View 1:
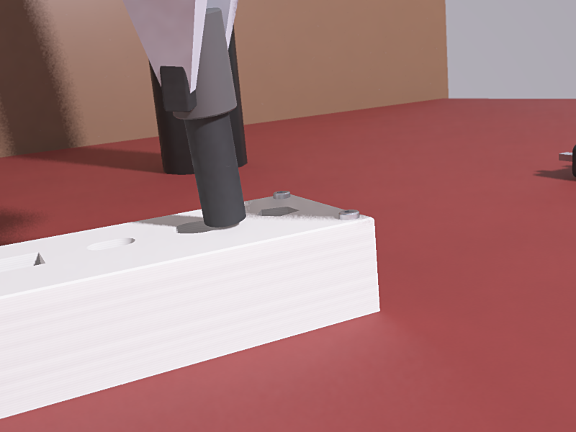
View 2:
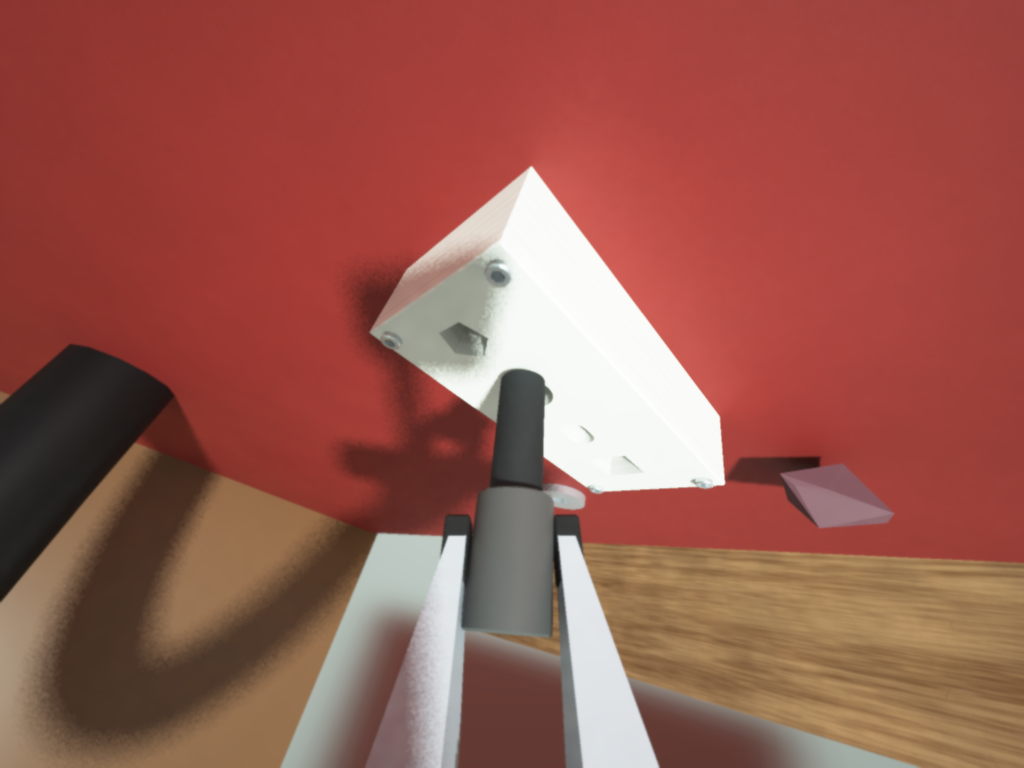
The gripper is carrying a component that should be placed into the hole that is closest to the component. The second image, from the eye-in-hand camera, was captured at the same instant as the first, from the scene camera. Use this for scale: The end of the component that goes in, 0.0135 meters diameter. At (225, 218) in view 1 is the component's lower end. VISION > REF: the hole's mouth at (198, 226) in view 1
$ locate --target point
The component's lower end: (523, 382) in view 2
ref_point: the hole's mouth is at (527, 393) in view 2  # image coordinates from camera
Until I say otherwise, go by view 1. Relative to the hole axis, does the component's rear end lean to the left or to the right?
left
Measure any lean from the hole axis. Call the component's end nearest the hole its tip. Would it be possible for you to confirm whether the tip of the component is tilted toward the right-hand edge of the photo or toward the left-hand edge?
It is tilted toward the right-hand edge.
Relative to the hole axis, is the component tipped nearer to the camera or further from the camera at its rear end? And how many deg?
9° nearer
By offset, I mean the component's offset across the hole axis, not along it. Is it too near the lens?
Yes
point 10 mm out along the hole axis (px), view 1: (194, 196)
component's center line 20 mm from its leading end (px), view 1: (214, 158)
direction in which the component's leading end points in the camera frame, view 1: [0.13, 0.92, 0.37]
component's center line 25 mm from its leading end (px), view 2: (517, 460)
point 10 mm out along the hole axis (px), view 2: (521, 419)
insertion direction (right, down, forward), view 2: [0.23, -0.81, 0.54]
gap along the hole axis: 2.2 mm
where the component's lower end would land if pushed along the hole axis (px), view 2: (524, 376)
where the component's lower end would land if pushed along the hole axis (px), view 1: (225, 225)
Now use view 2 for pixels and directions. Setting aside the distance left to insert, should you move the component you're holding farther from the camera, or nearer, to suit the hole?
Farther
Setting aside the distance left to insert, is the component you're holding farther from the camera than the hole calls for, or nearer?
Nearer
